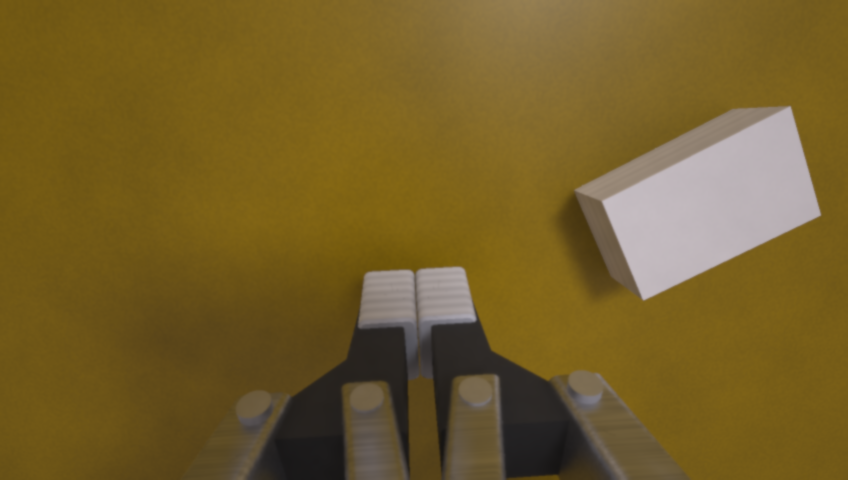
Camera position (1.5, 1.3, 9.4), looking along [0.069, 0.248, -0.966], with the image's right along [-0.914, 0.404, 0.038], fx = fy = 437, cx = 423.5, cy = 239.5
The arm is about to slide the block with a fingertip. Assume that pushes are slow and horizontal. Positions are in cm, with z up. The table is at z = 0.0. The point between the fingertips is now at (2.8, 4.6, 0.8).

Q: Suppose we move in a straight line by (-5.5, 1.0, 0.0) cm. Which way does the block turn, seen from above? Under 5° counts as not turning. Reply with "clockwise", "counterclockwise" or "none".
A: counterclockwise
